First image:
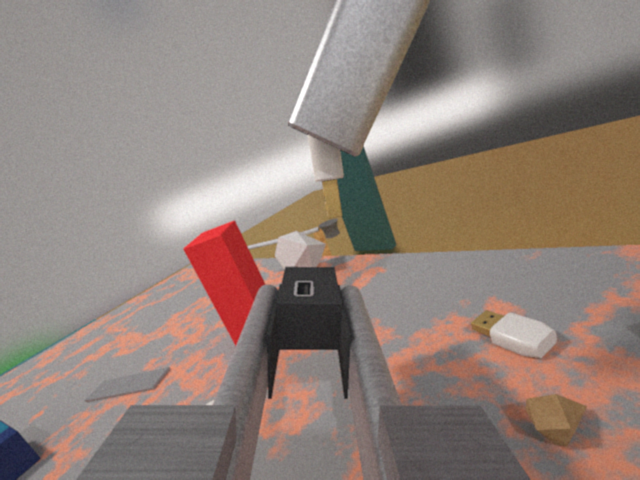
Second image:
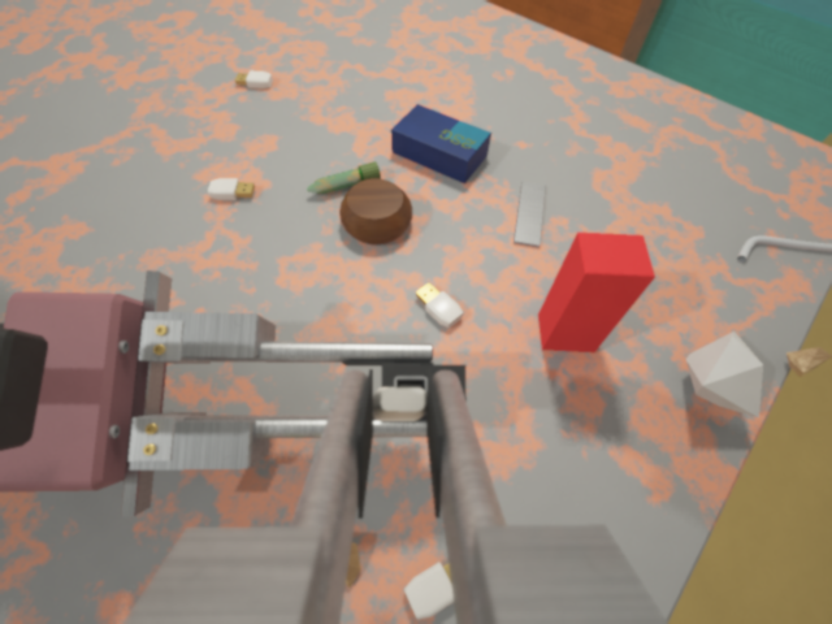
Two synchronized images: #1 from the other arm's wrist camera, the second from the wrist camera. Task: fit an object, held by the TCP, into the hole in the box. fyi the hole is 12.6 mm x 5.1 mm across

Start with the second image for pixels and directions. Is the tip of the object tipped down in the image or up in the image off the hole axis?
down

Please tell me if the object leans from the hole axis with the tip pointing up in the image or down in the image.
down

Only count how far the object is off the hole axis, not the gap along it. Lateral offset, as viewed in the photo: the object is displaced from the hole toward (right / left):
Left

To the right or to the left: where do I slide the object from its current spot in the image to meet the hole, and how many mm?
To the right, 8.0 mm

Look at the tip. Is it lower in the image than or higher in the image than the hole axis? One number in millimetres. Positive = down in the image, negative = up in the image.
10.0

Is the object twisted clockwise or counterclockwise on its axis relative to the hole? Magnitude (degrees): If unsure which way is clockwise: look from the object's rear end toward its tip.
0°
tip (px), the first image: [334, 215]
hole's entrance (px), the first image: [303, 288]
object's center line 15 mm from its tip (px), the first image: [327, 170]
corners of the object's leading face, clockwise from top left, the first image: [326, 214], [339, 212], [342, 216], [328, 218]
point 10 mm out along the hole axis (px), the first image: [304, 263]
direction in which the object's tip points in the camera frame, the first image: [0.16, 0.97, 0.18]
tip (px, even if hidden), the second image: [393, 411]
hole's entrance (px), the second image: [410, 384]
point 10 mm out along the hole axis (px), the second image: [412, 384]
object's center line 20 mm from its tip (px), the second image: [398, 404]
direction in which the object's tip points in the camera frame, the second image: [-0.14, 0.33, 0.93]
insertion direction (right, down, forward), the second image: [-0.06, 0.16, 0.99]
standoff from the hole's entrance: 29.6 mm
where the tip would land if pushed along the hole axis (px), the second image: [392, 407]
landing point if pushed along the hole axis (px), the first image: [331, 297]

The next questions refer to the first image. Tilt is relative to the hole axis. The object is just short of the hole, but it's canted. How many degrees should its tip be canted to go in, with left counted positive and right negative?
+10°
